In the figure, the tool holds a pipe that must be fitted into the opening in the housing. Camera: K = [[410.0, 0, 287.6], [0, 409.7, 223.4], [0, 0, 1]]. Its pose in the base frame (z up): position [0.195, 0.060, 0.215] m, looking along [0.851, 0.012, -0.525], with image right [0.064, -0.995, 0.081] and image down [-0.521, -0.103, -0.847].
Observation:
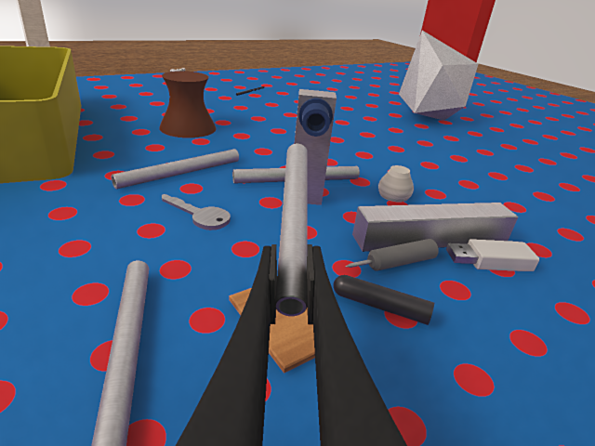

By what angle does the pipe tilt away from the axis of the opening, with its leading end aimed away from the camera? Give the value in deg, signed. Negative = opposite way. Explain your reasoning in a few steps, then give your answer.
If it were straight, the pipe would be seen about 22° from end-on
It's seen about 29° from end-on
Its back end leans 29 - 22 = 7° farther from the camera, so its leading end points closer to the camera
=> -7
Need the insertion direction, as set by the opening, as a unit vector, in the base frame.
[1.00, 0.03, 0.00]
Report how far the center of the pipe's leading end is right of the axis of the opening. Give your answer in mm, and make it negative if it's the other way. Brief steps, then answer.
Leading end at (297, 152), opening at (316, 123)
Gap along the axis ≈ 37.2 mm
Pushed straight in, it lands at (298, 126)
Its miss has a component of 17.5 px left
Scale that way ≈ 1.89 px/mm
Offset = 17.5 / 1.89 = 9.3 mm
=> -9.3
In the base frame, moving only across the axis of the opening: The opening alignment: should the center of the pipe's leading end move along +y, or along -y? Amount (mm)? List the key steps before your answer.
Move right ≈ 9.3 mm, along [0.03, -0.99, 0.11]
Move farther from the camera ≈ -1.7 mm, along [0.00, -0.11, -0.99]
y: 9.3 × -0.99 + -1.7 × -0.11 = -9.0 mm
=> 9.0 mm -y
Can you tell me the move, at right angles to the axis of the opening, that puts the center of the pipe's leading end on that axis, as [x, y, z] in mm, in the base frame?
[0.2, -9.0, 2.8]
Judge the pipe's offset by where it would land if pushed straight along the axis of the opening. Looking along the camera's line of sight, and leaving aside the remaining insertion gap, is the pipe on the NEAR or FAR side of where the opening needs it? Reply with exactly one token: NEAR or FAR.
FAR
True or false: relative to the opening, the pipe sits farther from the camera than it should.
True
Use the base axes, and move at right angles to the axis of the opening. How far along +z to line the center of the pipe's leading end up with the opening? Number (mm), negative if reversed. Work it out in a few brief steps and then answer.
Move right ≈ 9.3 mm, along [0.03, -0.99, 0.11]
Move farther from the camera ≈ -1.7 mm, along [0.00, -0.11, -0.99]
z: 9.3 × 0.11 + -1.7 × -0.99 = 2.7 mm
=> 2.7
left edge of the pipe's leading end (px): (287, 152)
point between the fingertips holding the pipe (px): (291, 266)
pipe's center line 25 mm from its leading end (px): (296, 183)
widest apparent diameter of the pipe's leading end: 20 px
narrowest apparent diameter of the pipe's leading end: 18 px
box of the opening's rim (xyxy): [307, 114, 325, 131]
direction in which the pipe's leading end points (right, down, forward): [0.04, -0.63, 0.77]
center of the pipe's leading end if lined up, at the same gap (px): (317, 148)
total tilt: 8°
